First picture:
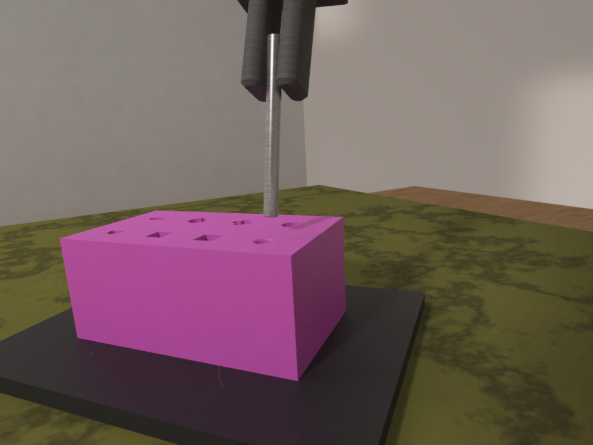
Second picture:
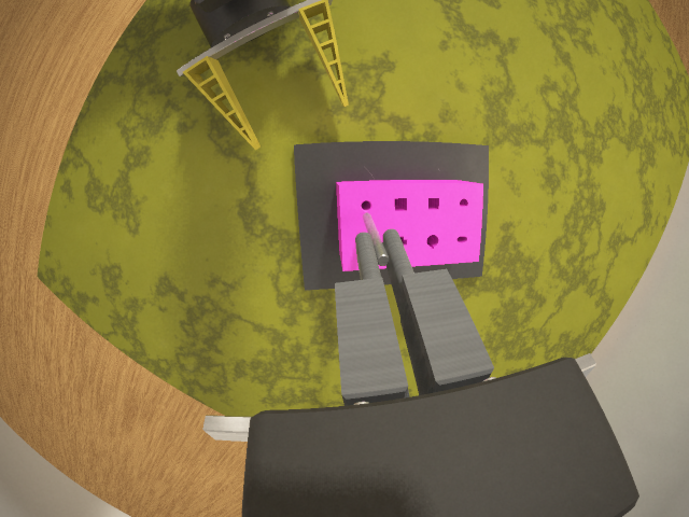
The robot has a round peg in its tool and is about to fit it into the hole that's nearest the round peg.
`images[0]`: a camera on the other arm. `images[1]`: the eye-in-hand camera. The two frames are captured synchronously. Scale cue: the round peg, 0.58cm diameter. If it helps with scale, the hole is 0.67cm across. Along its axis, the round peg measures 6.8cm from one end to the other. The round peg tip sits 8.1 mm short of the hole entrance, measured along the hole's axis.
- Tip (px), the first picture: (270, 216)
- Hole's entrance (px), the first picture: (262, 240)
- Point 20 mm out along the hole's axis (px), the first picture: (259, 188)
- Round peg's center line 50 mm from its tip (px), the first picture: (273, 84)
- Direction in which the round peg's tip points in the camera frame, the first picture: [-0.03, 0.99, 0.11]
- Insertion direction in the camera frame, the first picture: [0.05, 0.97, 0.22]
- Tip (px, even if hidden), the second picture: (366, 216)
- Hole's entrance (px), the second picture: (366, 205)
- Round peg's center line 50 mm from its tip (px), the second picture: (377, 246)
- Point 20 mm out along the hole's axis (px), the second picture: (370, 210)
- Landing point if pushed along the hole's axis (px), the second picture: (365, 214)
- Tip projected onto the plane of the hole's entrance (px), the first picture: (272, 237)
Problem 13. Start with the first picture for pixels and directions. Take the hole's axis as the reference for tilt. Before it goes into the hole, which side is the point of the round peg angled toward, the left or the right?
It's angled toward the left.
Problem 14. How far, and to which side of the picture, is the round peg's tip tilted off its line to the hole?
5° to the left
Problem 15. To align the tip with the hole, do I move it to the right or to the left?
Left
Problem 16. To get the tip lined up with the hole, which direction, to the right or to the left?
Left
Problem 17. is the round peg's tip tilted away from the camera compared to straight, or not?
no
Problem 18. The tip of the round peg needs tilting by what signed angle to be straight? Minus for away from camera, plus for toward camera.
-6°
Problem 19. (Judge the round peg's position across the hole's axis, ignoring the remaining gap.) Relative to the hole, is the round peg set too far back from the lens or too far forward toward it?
Too far back from the lens, 5.0 mm.
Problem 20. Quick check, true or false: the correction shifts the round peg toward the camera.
True
